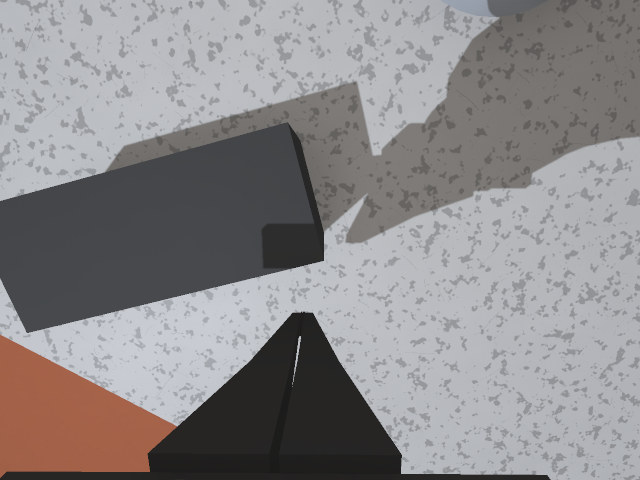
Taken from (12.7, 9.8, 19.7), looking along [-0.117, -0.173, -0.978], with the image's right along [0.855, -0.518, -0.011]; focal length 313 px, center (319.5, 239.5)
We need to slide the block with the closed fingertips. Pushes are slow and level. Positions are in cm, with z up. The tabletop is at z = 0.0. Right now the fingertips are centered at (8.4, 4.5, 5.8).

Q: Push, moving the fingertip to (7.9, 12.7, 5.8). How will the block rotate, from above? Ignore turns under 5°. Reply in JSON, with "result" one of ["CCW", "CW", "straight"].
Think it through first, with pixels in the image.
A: The push goes from (303, 316) to (195, 172).
In the image, it goes mostly up.
The center of mass is at (182, 223). Projected to the push's height, it's at (159, 231).
The push's line passes right of the center of mass.
Pushing up, right of the center of mass, turns it counterclockwise.
Answer: {"result": "CCW"}

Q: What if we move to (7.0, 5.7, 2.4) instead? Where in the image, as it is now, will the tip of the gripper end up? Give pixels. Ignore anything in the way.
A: (276, 285)

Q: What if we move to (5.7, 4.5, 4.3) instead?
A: (261, 327)
